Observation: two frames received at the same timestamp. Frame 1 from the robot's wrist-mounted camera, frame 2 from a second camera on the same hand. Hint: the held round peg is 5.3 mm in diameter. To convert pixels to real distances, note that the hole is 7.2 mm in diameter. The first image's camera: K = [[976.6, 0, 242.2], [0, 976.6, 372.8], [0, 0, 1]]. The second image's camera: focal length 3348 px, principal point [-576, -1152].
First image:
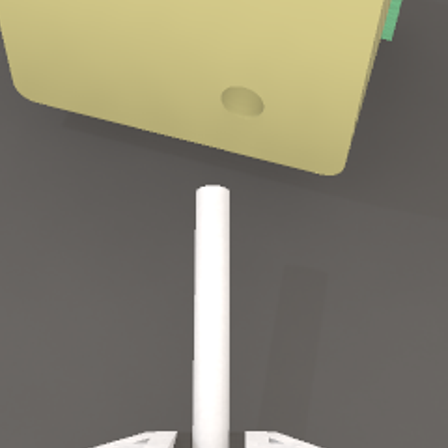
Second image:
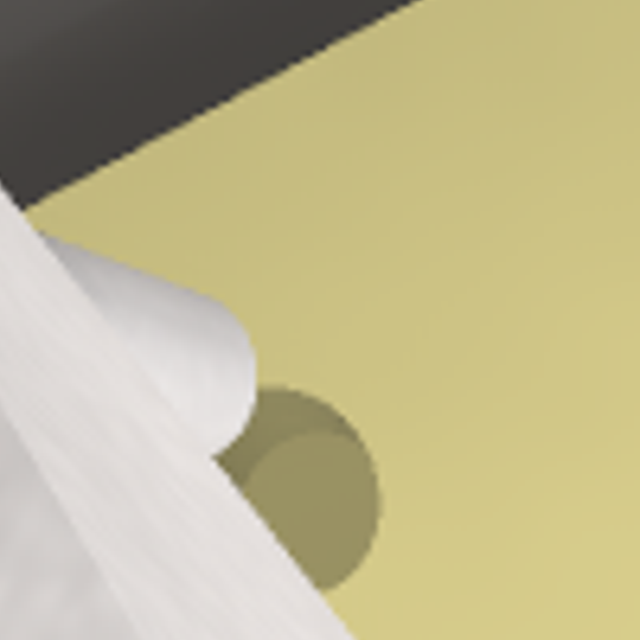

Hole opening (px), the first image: [242, 102]
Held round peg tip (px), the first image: [213, 193]
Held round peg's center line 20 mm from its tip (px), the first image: [211, 314]
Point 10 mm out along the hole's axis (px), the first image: [225, 150]
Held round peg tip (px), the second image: [185, 374]
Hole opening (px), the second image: [281, 491]
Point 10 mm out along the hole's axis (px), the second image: [245, 462]
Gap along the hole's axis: 16.8 mm
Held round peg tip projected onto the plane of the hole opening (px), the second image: [252, 432]
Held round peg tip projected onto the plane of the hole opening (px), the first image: [241, 111]
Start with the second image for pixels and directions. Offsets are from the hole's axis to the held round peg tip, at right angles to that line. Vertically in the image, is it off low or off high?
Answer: High
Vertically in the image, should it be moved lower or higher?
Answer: Lower
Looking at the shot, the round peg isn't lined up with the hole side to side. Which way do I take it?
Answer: Right
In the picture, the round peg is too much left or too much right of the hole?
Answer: Too much left
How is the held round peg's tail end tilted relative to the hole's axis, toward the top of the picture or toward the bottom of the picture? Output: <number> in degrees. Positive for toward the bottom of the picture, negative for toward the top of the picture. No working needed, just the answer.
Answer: -3
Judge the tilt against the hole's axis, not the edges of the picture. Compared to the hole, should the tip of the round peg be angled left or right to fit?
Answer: Left.
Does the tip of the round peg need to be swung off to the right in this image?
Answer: No.
